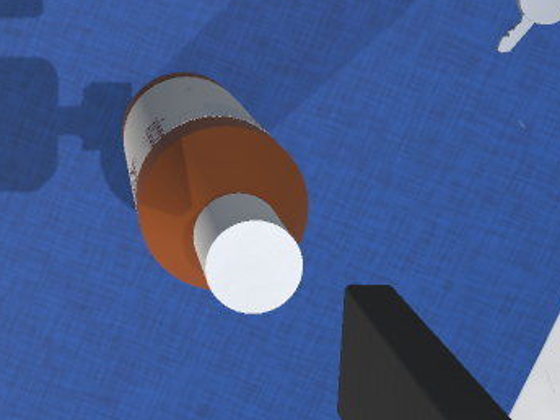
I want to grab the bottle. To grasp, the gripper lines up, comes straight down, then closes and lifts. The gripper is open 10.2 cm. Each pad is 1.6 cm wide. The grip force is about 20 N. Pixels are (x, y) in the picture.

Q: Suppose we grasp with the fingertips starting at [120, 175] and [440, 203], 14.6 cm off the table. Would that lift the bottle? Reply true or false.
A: false
